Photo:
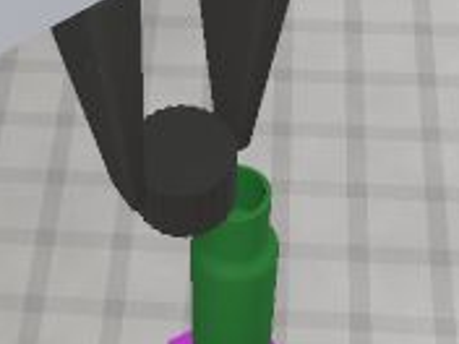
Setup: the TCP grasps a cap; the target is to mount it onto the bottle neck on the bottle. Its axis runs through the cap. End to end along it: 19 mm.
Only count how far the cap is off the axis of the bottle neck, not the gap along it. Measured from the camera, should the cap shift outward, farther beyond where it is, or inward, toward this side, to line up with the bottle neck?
Outward

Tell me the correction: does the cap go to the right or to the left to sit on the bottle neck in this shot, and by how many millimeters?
To the right, 12.2 millimeters

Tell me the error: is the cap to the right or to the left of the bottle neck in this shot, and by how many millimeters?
To the left, 12.2 millimeters

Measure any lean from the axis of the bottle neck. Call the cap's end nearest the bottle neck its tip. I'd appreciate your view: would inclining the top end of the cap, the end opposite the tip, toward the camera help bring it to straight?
No
